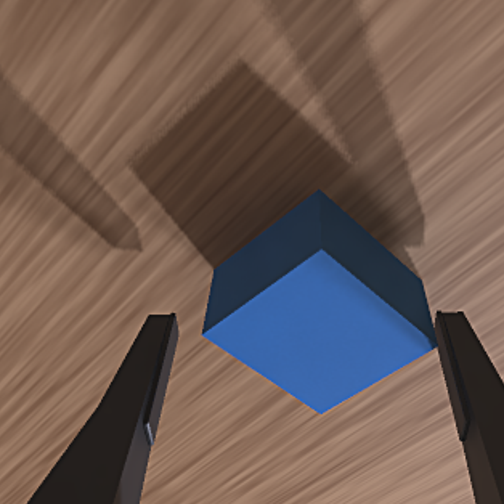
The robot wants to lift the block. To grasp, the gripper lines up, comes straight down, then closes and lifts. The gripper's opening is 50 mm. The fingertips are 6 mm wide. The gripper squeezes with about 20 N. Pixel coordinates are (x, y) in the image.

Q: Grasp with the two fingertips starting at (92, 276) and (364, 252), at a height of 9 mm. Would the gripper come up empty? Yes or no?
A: Yes
